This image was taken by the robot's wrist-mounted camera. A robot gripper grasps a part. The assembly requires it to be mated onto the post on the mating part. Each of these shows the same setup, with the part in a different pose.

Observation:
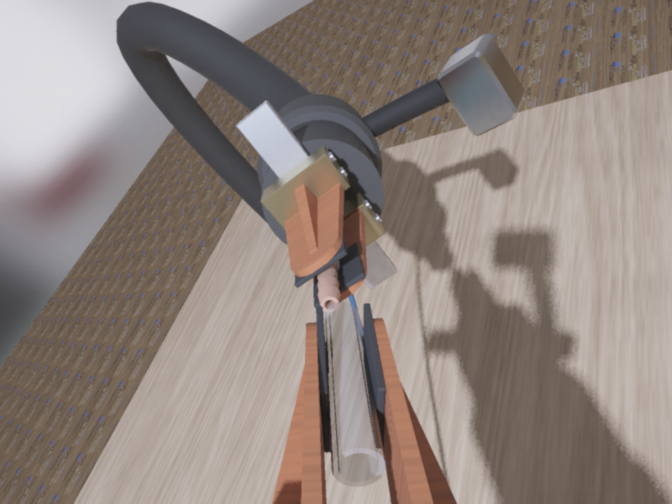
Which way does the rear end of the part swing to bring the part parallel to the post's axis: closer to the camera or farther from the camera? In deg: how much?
Farther, 1°

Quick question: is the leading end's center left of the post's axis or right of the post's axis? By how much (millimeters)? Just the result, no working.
Right, 3 mm

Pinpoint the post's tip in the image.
[329, 304]

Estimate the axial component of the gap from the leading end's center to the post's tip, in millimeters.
10 mm

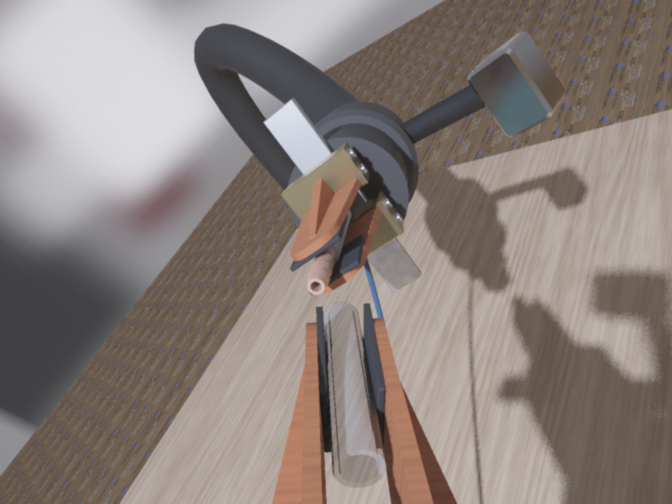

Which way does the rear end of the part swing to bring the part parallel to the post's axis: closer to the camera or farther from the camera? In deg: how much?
Closer, 1°

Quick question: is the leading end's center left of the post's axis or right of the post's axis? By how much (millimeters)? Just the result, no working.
Right, 9 mm

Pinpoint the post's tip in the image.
[315, 286]

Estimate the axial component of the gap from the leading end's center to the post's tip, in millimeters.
10 mm

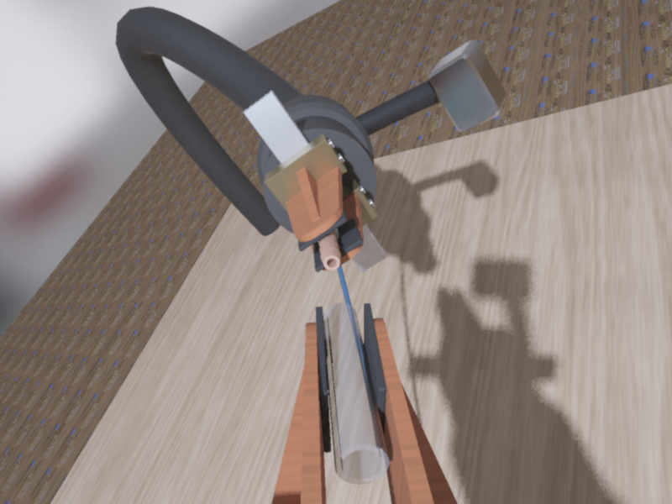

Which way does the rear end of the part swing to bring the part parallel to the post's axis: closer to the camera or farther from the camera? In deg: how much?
0°

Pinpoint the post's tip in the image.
[331, 262]

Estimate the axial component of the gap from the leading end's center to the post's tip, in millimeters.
28 mm

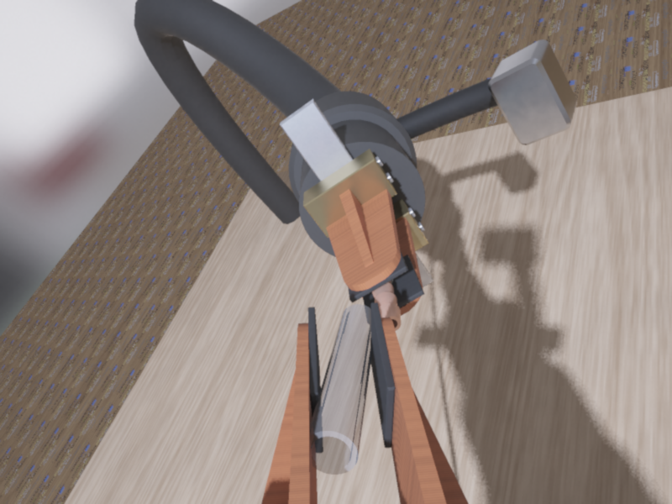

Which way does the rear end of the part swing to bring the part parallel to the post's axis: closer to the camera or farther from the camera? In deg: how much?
Farther, 8°

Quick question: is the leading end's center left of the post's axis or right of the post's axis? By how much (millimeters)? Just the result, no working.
Left, 8 mm

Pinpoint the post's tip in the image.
[391, 324]

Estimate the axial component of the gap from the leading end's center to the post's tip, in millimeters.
1 mm

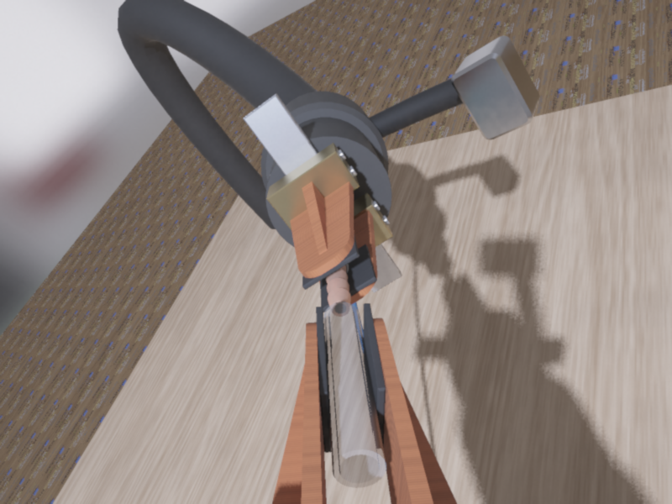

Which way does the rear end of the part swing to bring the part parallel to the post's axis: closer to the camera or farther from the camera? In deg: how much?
0°

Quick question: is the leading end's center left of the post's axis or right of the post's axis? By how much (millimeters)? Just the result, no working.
0 mm

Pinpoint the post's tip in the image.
[340, 308]

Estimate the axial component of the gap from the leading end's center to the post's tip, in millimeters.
4 mm

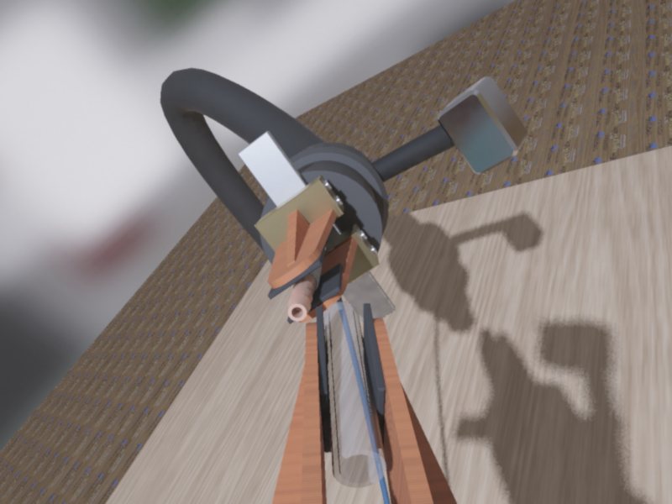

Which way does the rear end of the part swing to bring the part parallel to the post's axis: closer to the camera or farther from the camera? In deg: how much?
Closer, 8°

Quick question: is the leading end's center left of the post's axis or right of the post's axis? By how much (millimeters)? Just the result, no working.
Right, 12 mm

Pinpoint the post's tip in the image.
[297, 312]

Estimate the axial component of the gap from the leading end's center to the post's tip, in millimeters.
3 mm

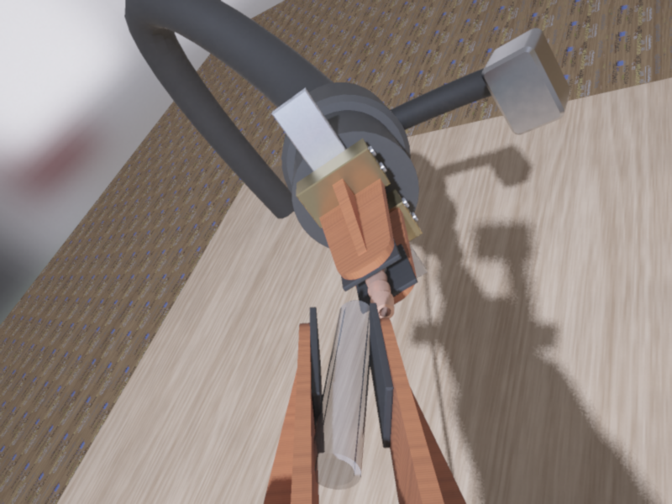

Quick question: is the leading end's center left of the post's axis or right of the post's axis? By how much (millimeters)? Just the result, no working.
Left, 8 mm

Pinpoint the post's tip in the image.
[385, 312]

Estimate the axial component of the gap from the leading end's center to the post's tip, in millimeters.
2 mm
